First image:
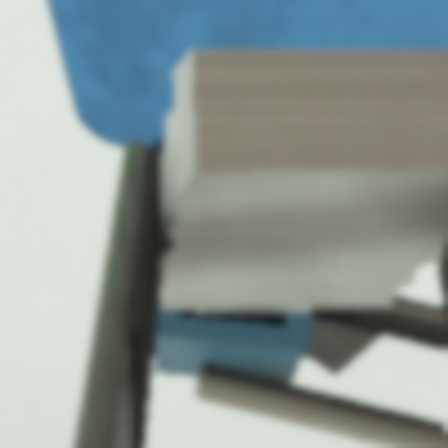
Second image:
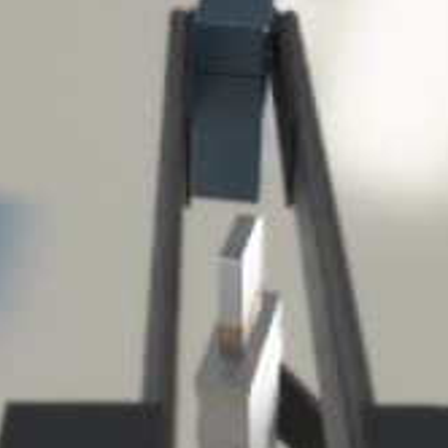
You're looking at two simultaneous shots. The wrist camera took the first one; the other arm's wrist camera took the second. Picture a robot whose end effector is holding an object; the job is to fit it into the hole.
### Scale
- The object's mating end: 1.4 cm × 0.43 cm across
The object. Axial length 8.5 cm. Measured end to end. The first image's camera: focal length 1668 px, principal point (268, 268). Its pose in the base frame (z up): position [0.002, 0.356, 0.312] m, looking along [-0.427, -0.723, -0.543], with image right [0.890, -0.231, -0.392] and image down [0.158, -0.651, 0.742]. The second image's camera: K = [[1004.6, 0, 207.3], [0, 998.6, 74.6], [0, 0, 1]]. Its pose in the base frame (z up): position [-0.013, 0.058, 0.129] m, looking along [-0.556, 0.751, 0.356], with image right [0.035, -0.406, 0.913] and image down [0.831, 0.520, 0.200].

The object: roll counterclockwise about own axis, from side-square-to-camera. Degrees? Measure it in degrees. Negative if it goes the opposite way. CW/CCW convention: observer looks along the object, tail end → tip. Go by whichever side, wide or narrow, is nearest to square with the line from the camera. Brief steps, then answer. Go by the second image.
Across its tip, its midline runs from (228, 234) to (251, 237)
Square to the camera, that would run from (228, 236) to (251, 236)
So it's rolled about 14° counterclockwise
Final answer: 14
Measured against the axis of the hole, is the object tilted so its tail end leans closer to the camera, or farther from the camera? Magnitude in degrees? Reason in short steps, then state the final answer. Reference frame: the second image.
Tip at (239, 236)
30 mm back along its center line: (240, 363)
If it were straight, that would be at (236, 357)
The difference has a component of 6.6 px closer to the camera
At about 3.94 px/mm, that's 6.6 / 3.94 = 1.7 mm
Its tail end leans asin(1.7 / 30) = 3° that way, so its tip points farther from the camera
Final answer: Closer, 3 degrees
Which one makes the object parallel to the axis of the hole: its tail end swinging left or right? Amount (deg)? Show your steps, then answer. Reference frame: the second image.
Tip at (239, 236)
30 mm back along its center line: (240, 363)
If it were straight, that would be at (236, 357)
The difference has a component of 4.4 px right
At about 5.25 px/mm, that's 4.4 / 5.25 = 0.8 mm
Its tail end leans asin(0.8 / 30) = 2° that way, so its tip points left
Final answer: Left, 2 degrees
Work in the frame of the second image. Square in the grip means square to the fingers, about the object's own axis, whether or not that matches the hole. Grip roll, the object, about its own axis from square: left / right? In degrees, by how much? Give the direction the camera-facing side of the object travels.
Left, 2 degrees
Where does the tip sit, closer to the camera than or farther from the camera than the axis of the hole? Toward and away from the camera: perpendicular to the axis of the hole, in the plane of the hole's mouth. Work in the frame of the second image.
Closer
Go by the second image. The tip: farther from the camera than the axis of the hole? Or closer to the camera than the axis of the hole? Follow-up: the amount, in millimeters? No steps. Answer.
Closer, 1.9 mm
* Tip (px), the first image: (251, 295)
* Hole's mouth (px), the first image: (234, 303)
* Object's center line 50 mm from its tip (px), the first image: (300, 209)
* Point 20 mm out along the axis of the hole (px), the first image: (240, 270)
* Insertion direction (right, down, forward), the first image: [-0.05, 0.22, 0.97]
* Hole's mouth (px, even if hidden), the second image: (232, 163)
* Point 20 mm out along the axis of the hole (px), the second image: (230, 253)
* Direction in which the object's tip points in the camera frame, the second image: [-0.02, -0.89, -0.46]
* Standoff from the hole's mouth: 14.3 mm
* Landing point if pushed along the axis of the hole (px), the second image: (241, 170)
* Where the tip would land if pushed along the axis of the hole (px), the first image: (246, 317)
